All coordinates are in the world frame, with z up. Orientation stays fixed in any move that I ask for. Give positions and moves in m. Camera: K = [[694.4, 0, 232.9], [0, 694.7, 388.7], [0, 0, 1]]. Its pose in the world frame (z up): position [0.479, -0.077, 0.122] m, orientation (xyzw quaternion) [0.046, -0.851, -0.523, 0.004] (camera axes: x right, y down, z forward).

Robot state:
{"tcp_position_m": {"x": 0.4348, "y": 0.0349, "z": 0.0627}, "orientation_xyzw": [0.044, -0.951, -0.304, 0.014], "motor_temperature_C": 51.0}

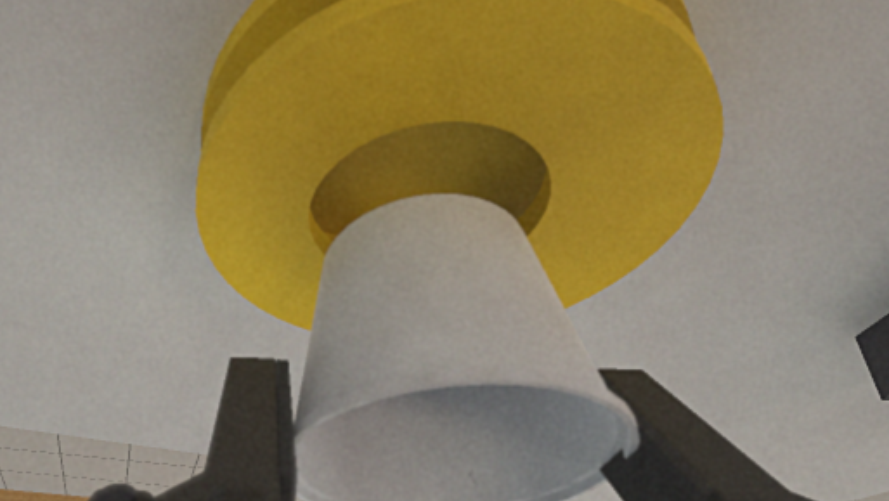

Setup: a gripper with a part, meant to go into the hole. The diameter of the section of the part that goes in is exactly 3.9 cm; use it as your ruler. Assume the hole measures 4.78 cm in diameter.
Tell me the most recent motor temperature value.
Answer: 51.0 C
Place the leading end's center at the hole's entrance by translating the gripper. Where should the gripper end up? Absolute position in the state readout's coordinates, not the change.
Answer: {"x": 0.4333, "y": 0.0336, "z": 0.0499}
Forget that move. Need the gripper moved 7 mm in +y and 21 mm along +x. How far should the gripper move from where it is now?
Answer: {"x": 0.0210, "y": 0.0070, "z": 0.0000}
